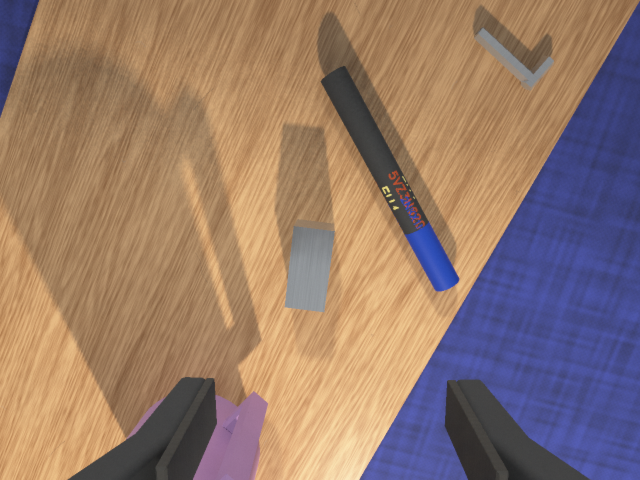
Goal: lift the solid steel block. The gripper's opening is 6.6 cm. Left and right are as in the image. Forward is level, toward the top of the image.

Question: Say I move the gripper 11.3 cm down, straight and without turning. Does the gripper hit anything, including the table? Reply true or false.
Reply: false

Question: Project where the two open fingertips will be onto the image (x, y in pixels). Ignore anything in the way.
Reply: (270, 287) and (389, 287)

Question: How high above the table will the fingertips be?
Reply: 3.2 cm

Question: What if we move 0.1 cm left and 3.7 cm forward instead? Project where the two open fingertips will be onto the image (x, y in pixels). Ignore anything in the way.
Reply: (207, 277) and (449, 278)

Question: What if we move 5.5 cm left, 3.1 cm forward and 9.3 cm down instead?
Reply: (154, 238) and (285, 238)
